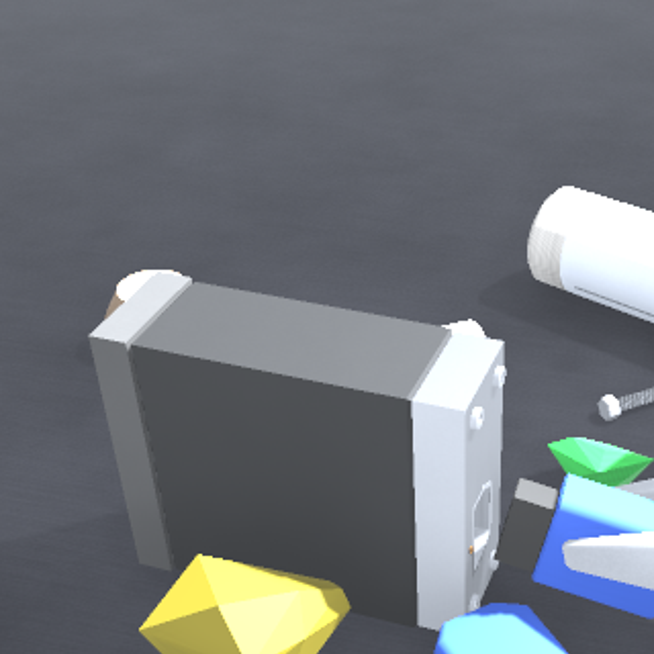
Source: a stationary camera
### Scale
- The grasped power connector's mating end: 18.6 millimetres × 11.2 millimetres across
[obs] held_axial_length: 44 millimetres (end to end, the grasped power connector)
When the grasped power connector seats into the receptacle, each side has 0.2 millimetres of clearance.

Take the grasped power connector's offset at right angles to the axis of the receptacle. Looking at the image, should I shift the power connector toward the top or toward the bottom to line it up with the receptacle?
Shift it toward the bottom of the image.
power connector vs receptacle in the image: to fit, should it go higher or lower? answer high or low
low
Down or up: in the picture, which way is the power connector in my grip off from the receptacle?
up
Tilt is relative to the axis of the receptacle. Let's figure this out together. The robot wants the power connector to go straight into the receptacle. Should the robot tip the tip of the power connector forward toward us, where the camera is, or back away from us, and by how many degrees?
Back away from us, 12 degrees.
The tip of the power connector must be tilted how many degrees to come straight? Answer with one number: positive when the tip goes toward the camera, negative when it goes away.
-12°
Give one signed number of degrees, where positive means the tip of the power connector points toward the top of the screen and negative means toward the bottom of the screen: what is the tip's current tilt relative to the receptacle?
5
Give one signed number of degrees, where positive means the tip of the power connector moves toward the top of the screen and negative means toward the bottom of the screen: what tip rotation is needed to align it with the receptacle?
-5
